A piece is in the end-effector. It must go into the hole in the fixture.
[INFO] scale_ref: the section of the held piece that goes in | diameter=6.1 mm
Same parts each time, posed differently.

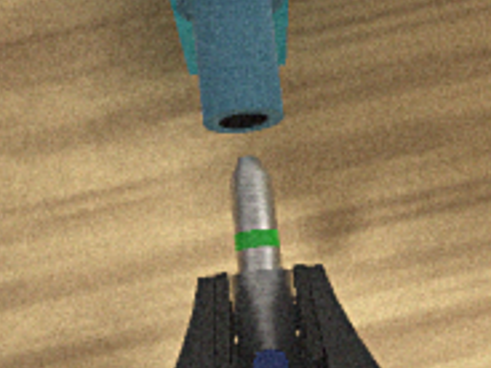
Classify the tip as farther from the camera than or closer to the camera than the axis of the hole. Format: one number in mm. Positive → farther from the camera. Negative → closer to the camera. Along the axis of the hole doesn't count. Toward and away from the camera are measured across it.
0.0
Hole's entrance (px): (243, 121)
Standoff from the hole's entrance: 5.4 mm

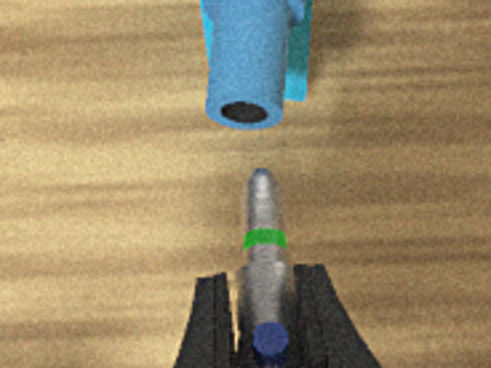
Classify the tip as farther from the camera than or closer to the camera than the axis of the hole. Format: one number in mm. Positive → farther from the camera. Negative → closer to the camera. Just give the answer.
2.5
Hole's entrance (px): (244, 112)
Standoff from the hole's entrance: 8.0 mm

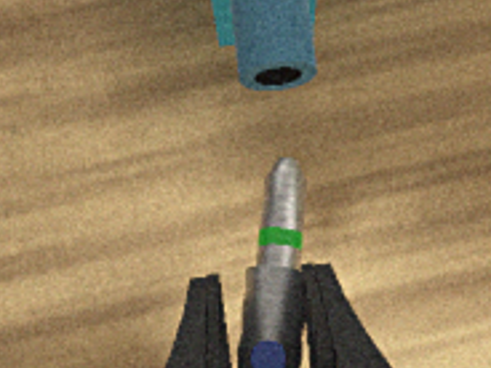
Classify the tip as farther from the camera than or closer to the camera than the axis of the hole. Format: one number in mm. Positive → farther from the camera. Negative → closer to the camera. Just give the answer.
-1.4
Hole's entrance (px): (278, 76)
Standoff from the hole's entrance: 12.8 mm

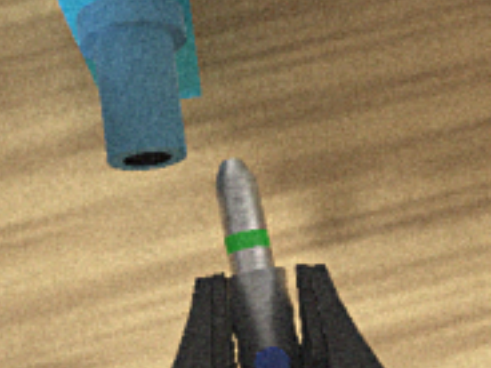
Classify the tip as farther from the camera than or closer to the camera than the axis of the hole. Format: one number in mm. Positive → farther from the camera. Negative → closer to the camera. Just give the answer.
-2.7
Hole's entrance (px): (147, 159)
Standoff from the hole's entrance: 2.6 mm

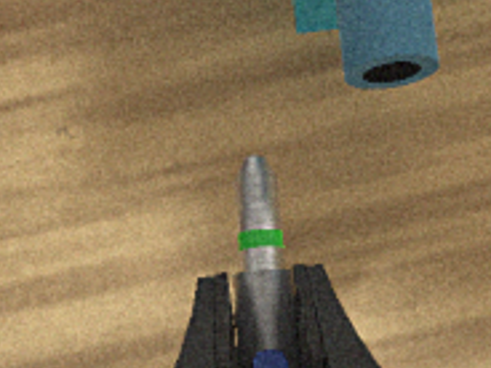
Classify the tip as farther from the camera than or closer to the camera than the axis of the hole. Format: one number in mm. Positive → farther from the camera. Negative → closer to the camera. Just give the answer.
16.0
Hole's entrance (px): (391, 72)
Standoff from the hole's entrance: 3.9 mm

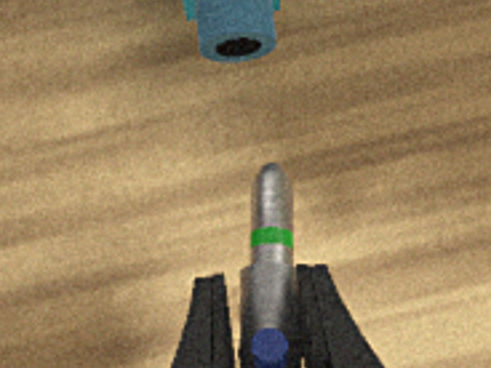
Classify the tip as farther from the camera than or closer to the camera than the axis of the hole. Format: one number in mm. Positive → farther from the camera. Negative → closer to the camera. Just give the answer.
0.6
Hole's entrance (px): (238, 47)
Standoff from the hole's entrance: 18.0 mm

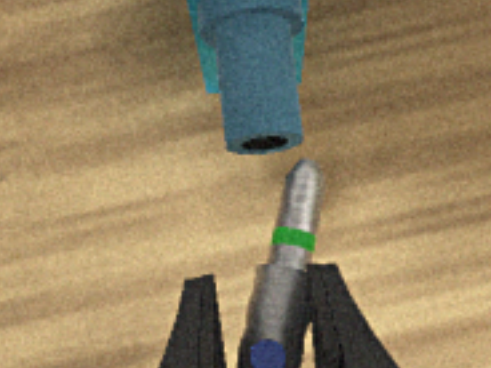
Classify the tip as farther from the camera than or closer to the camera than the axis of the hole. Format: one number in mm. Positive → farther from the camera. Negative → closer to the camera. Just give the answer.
-2.6
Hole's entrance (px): (264, 143)
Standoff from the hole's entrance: 4.3 mm

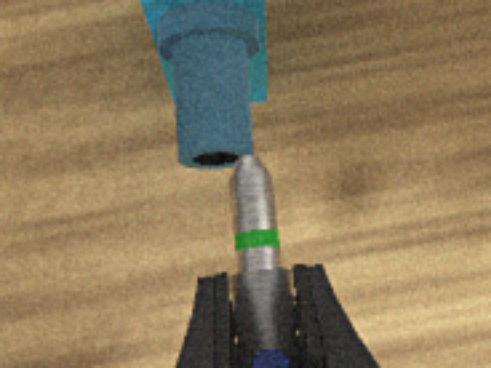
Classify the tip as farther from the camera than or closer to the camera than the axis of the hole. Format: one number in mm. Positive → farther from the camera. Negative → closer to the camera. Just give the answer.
-9.1
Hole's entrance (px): (215, 159)
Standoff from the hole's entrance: 2.9 mm
